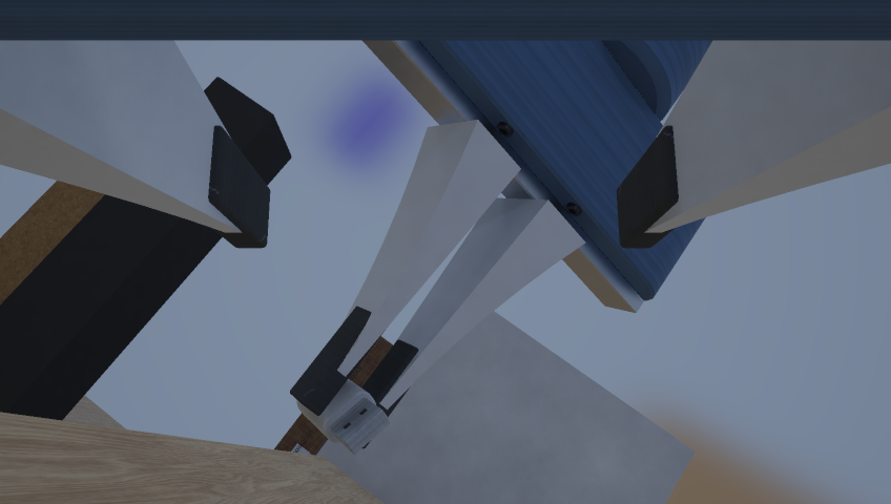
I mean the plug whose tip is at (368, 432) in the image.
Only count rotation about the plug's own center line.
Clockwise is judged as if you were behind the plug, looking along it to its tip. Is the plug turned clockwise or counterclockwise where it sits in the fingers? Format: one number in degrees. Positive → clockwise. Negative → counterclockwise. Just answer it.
-14.5
